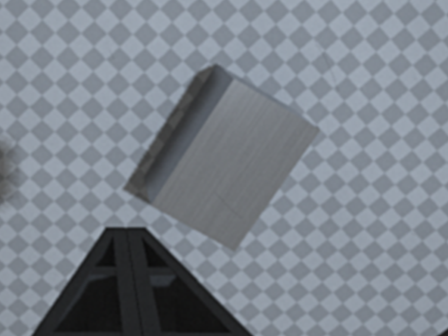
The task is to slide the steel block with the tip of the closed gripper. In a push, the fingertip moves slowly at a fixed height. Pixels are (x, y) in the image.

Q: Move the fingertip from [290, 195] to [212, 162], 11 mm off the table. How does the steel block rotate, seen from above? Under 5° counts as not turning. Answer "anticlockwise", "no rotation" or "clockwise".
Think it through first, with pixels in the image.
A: In the image, it goes mostly left.
The center of mass is at [225, 155]. Projected to the push's height, it's at [221, 149].
The push's line passes below the center of mass.
Pushing left, below the center of mass, turns it clockwise.
Answer: clockwise
